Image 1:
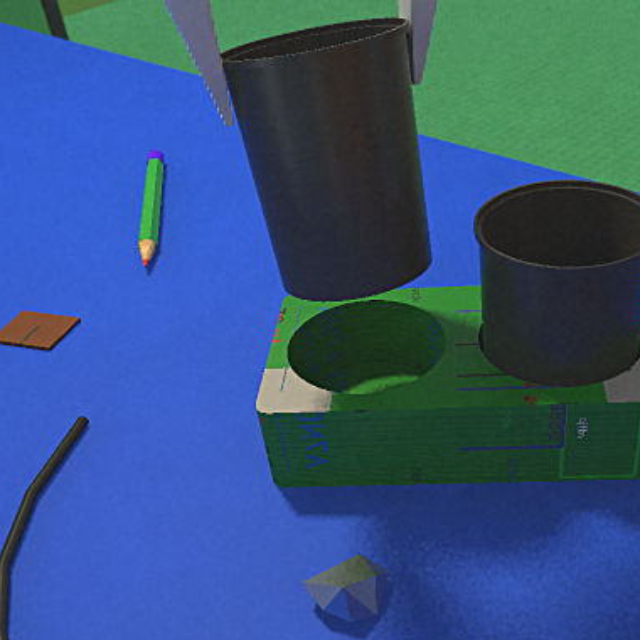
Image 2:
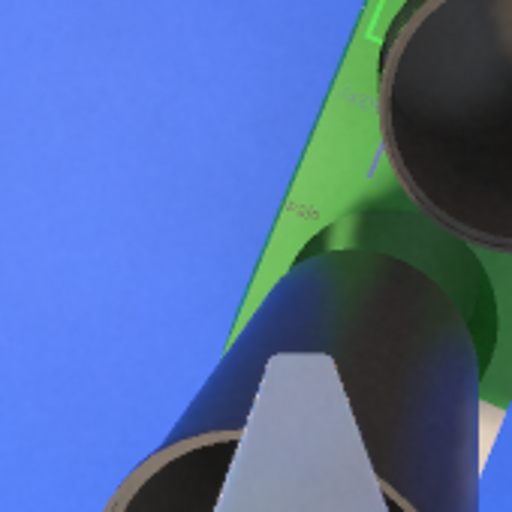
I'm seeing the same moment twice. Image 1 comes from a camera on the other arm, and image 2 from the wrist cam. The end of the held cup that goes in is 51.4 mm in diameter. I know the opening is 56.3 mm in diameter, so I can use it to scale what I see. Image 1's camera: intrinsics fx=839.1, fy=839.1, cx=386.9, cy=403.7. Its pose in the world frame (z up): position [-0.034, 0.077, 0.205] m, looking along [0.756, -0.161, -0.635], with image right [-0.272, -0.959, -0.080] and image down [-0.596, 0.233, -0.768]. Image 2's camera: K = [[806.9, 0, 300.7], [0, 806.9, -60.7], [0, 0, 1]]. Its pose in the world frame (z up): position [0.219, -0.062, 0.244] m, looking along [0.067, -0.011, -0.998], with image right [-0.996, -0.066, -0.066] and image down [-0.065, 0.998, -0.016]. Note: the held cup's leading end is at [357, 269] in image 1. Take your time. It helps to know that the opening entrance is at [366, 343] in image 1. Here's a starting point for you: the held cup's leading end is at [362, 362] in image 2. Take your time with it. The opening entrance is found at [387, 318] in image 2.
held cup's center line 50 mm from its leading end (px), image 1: [327, 118]
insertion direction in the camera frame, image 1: [0.08, 0.77, 0.63]
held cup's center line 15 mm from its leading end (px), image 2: [350, 400]
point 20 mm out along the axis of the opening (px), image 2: [390, 357]
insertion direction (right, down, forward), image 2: [0.07, 0.02, 1.00]
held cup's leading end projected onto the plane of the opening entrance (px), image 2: [361, 311]
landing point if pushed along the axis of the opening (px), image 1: [364, 332]
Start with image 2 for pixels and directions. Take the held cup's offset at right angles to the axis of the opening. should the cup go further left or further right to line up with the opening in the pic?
further right
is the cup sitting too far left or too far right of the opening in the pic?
too far left
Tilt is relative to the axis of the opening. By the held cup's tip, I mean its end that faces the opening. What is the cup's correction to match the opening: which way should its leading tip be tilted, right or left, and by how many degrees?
Left, 10 degrees
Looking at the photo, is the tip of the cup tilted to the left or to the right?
To the right.
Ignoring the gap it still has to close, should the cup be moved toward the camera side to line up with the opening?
No
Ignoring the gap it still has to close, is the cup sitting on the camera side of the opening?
Yes
